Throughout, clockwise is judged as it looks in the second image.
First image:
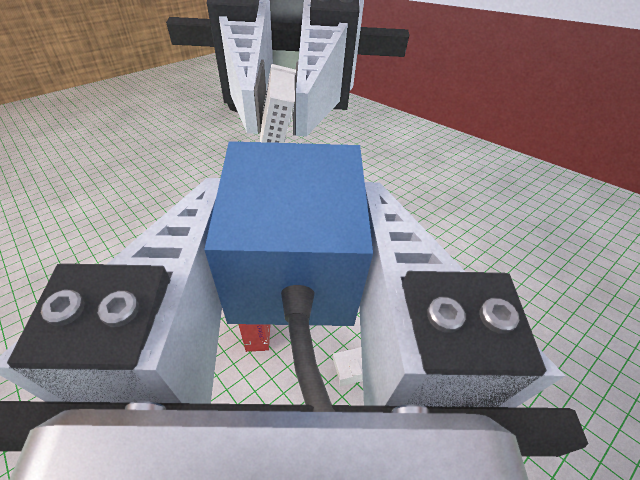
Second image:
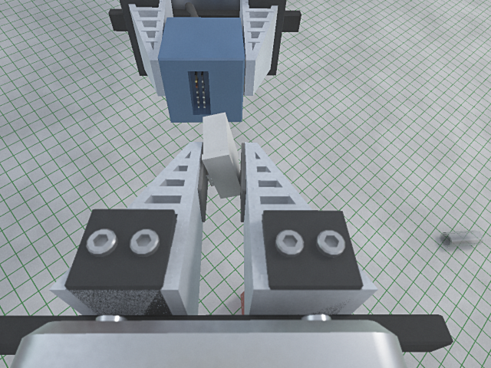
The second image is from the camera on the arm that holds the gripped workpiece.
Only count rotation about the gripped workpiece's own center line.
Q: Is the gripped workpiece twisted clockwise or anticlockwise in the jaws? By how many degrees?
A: anticlockwise, 13 degrees
